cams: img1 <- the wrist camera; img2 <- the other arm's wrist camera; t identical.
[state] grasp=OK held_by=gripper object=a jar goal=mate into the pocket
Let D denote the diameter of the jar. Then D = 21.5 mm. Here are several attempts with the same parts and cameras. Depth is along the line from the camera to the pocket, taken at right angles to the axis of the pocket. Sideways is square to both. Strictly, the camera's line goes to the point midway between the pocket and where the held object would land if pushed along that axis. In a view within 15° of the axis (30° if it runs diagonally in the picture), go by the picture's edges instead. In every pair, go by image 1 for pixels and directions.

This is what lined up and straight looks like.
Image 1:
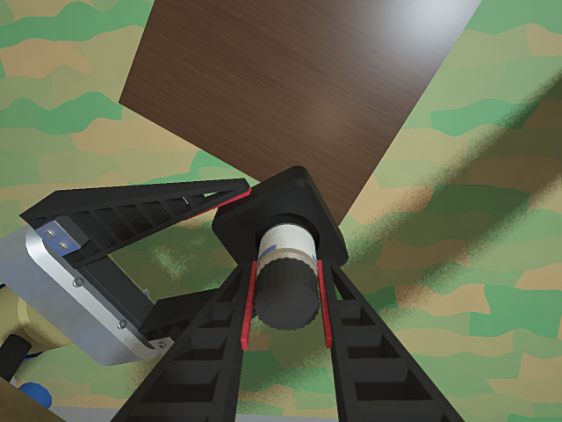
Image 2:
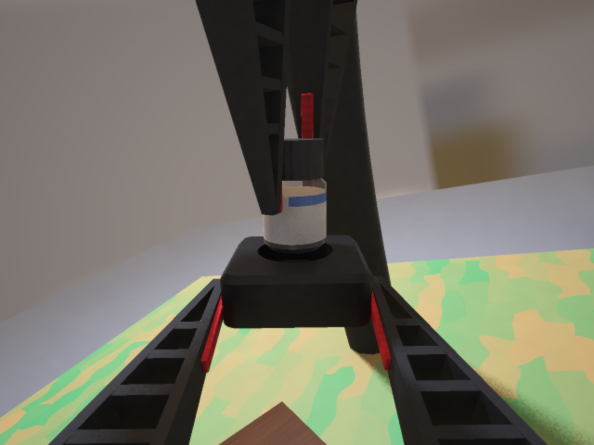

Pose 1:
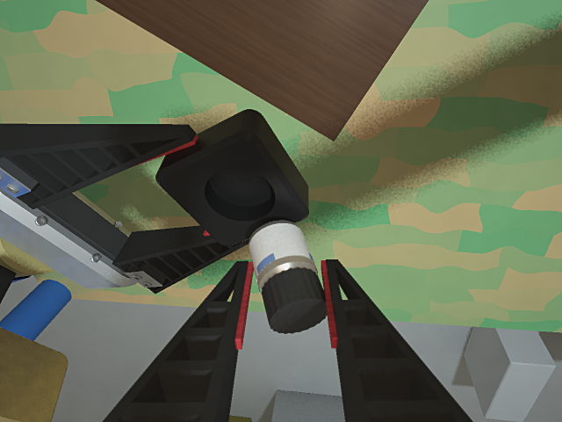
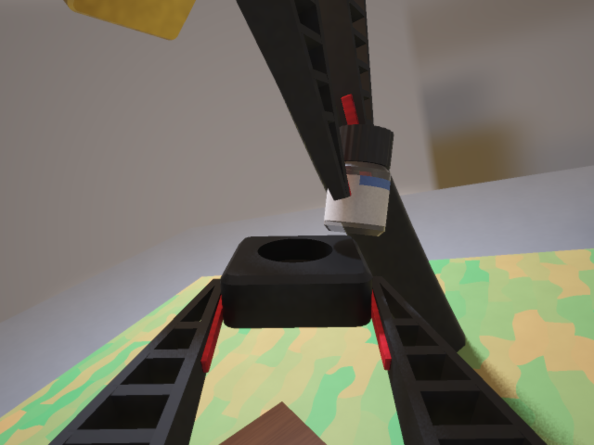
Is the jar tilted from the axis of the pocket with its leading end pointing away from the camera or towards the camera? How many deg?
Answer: Away, 4 degrees
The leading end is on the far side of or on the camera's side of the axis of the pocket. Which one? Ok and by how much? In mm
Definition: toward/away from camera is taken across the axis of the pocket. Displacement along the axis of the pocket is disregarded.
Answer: Far side, 14 mm
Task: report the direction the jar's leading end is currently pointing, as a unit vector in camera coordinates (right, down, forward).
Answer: [-0.25, -0.68, 0.69]
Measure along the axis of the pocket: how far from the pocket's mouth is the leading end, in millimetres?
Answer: 5 mm

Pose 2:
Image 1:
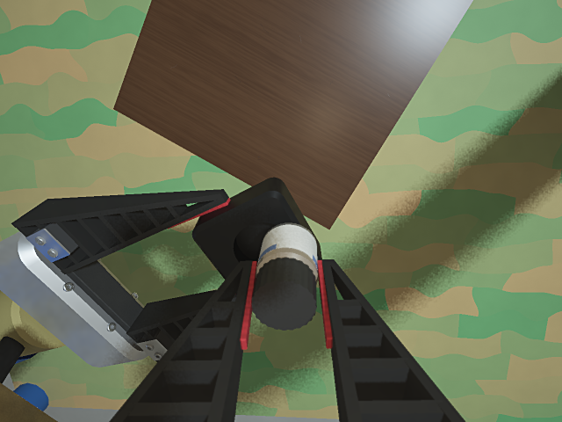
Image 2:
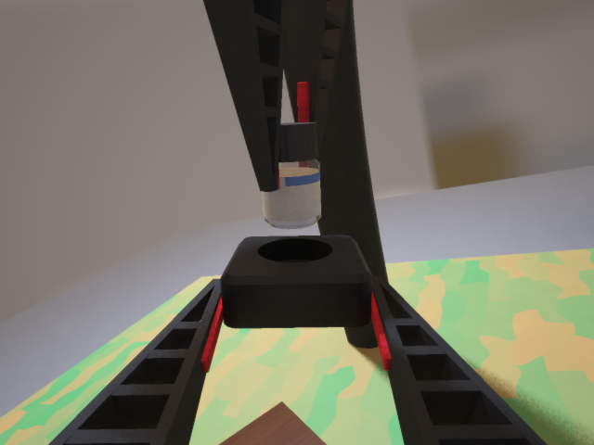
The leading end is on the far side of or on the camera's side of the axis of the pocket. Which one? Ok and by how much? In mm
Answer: Camera's side, 8 mm
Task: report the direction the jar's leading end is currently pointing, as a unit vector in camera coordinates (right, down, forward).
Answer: [0.06, -0.47, 0.88]
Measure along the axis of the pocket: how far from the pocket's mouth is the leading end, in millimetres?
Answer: 7 mm

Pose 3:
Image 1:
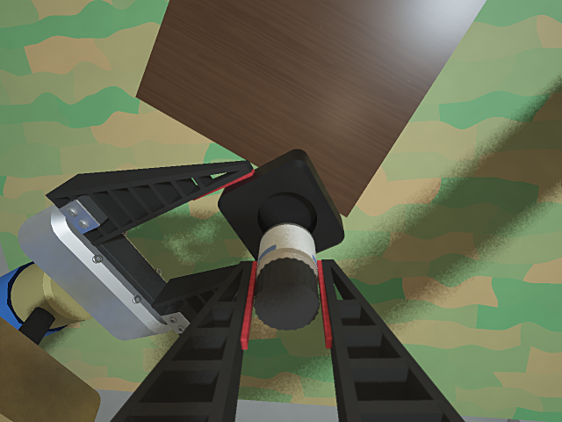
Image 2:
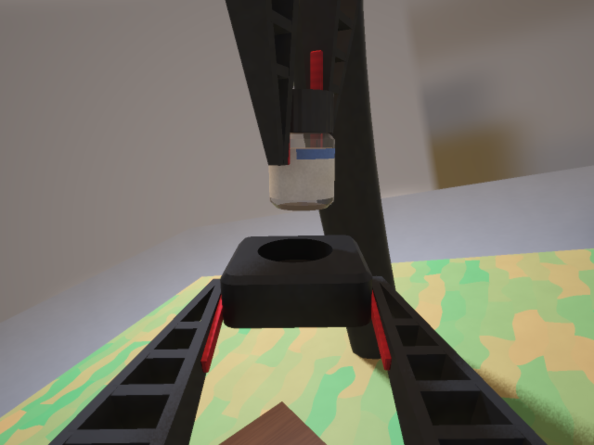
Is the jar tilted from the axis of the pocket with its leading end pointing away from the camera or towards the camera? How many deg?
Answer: Away, 1 degree
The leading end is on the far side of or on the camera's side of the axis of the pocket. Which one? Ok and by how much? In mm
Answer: Far side, 2 mm
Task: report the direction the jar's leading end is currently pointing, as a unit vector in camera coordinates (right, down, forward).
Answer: [0.01, -0.48, 0.88]
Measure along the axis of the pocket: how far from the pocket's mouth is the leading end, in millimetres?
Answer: 15 mm

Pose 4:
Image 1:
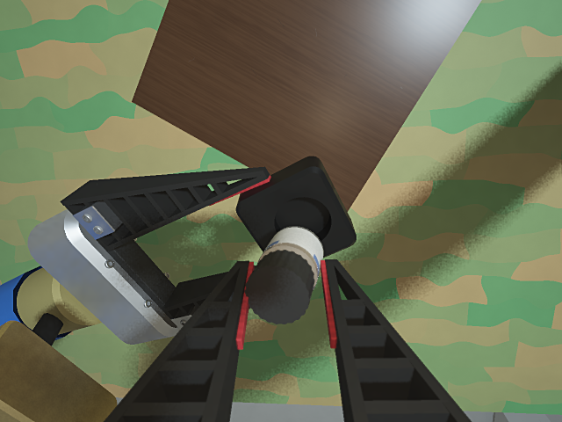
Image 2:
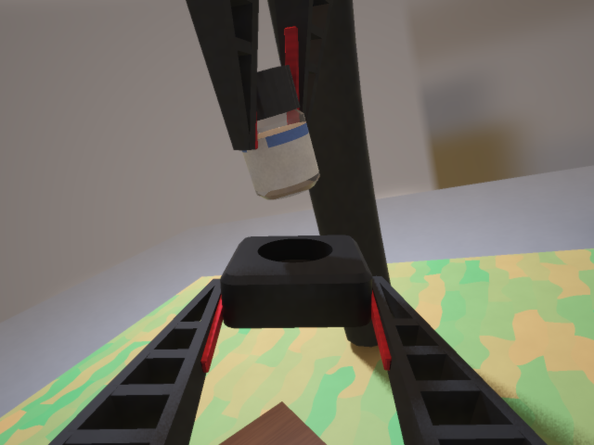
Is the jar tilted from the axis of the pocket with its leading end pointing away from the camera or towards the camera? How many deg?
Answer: Away, 11 degrees
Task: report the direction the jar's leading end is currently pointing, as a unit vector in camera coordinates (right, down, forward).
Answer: [0.21, -0.31, 0.93]
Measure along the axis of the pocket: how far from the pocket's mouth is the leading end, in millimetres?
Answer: 21 mm

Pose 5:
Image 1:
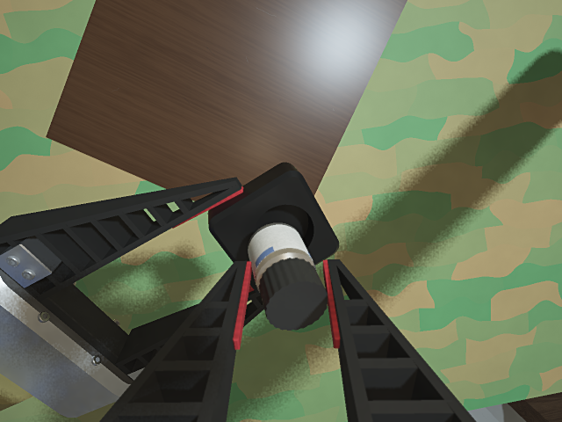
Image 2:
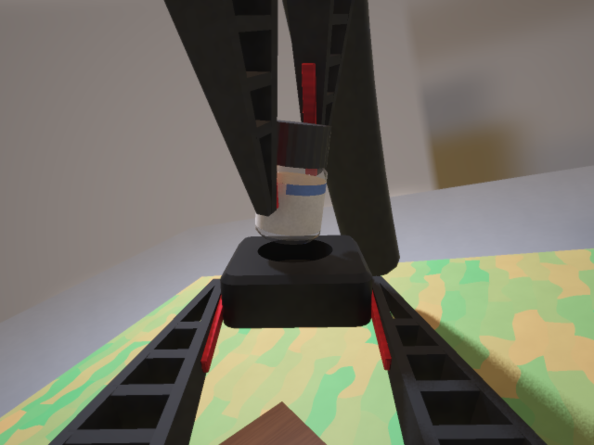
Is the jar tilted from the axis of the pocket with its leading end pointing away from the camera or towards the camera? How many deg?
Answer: Towards, 7 degrees
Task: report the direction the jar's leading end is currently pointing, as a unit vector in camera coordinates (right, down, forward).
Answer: [-0.24, -0.49, 0.84]
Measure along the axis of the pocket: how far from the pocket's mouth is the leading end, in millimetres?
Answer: 7 mm
